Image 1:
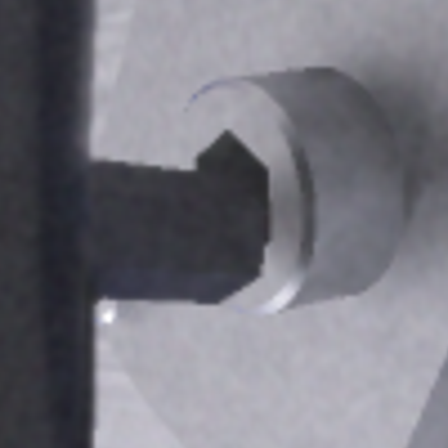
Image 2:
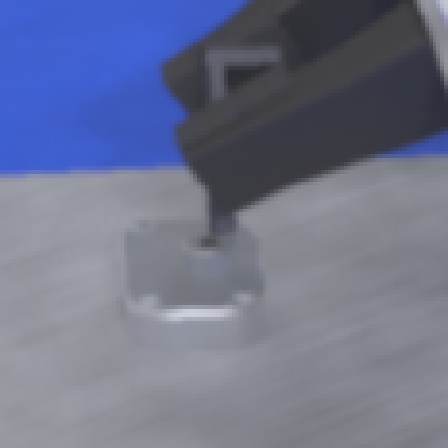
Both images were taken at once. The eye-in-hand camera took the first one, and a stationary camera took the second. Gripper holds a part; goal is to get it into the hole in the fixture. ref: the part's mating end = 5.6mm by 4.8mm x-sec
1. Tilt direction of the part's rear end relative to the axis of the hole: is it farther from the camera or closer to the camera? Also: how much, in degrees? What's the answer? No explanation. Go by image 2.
Farther, 16 degrees
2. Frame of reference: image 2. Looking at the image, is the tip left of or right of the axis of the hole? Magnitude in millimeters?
Right, 2.7 mm
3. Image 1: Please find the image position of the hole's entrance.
(232, 198)
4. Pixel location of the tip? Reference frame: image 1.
(229, 240)
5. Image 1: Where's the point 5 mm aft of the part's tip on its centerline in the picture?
(144, 233)
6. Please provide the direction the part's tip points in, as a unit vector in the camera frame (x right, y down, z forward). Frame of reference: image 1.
[0.73, 0.07, 0.68]
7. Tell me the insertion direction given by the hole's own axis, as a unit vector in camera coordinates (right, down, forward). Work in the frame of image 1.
[0.83, -0.14, 0.54]
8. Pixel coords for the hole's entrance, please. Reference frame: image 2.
(208, 242)
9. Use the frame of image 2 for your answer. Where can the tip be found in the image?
(221, 233)
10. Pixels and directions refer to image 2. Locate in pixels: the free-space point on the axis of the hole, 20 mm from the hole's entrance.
(206, 153)
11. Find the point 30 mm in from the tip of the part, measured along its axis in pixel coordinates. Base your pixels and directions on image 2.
(217, 89)
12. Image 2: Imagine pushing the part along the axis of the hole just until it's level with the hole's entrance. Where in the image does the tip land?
(221, 242)
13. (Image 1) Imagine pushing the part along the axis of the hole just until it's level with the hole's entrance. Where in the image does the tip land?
(265, 233)
